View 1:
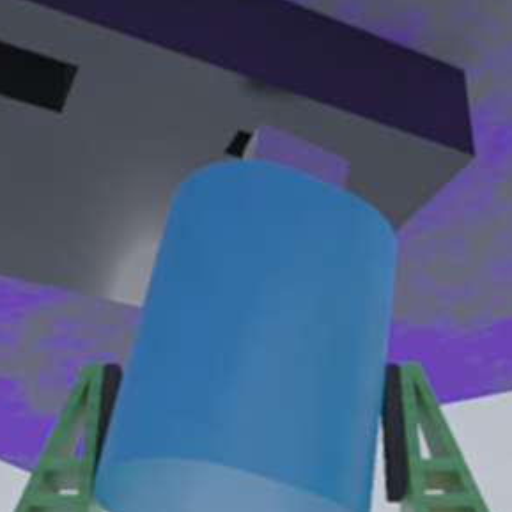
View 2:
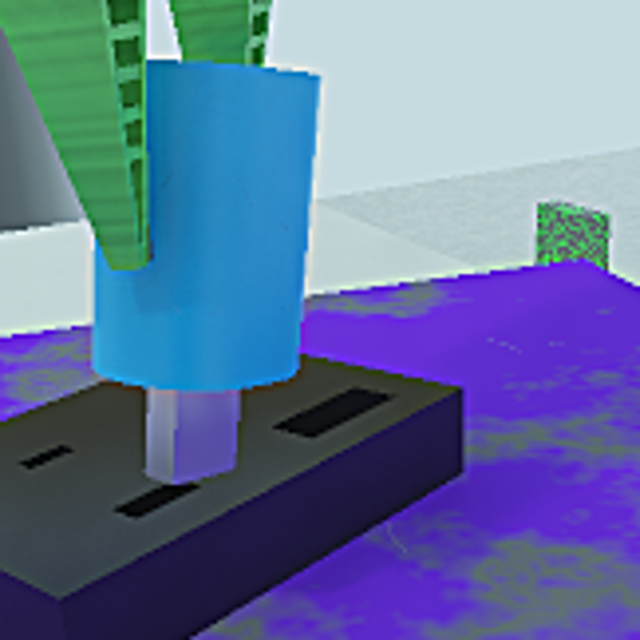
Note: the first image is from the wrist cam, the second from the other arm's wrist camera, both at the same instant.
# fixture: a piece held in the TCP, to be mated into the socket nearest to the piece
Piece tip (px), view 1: [296, 153]
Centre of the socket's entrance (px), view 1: [272, 154]
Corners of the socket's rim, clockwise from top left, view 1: [238, 129], [320, 155], [302, 177], [222, 153]
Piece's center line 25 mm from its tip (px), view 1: [274, 275]
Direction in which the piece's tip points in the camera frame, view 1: [0.16, -0.87, 0.47]
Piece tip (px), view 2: [190, 473]
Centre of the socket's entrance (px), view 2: [157, 498]
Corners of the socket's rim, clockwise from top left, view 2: [111, 509], [176, 478], [201, 486], [135, 519]
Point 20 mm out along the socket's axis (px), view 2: [142, 392]
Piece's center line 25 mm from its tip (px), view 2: [198, 326]
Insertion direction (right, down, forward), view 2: [0.10, 0.90, 0.43]
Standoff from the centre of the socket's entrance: 7.1 mm
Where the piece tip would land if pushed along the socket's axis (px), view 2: [195, 510]
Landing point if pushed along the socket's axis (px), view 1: [295, 118]
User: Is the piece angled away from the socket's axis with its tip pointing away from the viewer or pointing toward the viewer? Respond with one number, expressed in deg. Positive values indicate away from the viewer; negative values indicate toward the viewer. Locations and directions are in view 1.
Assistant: 6.4
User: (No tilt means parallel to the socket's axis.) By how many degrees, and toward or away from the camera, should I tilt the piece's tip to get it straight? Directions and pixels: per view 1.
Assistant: 6.4 degrees, toward the camera.
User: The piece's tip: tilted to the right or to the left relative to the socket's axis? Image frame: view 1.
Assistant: Right
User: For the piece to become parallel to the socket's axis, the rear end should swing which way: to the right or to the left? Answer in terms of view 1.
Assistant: Right
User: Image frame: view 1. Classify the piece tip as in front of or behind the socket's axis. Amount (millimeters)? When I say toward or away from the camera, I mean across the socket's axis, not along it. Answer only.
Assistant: 8.6 mm in front
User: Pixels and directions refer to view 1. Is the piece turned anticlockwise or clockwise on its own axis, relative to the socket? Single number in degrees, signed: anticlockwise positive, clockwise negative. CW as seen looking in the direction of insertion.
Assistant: 3.4
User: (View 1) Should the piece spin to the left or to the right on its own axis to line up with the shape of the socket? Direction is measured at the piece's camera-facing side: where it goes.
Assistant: Right
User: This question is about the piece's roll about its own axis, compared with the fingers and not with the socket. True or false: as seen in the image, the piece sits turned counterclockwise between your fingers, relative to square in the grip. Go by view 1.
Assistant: False
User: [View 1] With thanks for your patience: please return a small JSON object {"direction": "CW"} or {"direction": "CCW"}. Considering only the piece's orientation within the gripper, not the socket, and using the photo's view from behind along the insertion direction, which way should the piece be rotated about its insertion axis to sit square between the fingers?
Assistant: {"direction": "CCW"}
